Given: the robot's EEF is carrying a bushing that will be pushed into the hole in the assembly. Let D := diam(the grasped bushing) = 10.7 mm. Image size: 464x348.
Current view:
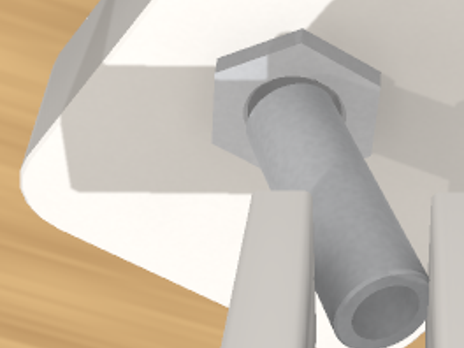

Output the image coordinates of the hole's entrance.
[294, 115]

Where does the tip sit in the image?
[290, 121]

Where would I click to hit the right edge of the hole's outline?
[342, 119]

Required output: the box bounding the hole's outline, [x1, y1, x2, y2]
[247, 79, 342, 150]

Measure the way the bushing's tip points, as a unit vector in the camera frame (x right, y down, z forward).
[-0.36, -0.50, 0.79]

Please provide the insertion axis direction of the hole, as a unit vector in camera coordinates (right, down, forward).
[0.00, -0.57, 0.82]

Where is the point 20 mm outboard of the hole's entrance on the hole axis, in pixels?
[283, 240]

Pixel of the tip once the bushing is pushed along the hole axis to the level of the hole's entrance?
[293, 92]

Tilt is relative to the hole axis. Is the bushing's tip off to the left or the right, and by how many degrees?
The left, 20.9°

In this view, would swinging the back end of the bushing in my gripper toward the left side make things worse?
No

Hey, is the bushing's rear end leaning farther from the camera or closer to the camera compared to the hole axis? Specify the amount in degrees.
Closer, 4.4°

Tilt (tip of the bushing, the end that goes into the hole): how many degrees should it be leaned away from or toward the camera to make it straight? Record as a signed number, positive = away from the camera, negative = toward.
-4.4°

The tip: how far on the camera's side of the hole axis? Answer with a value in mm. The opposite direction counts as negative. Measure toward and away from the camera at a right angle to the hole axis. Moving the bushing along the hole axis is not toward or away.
3.7

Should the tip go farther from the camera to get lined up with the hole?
Yes

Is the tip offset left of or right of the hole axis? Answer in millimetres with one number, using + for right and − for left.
-0.4
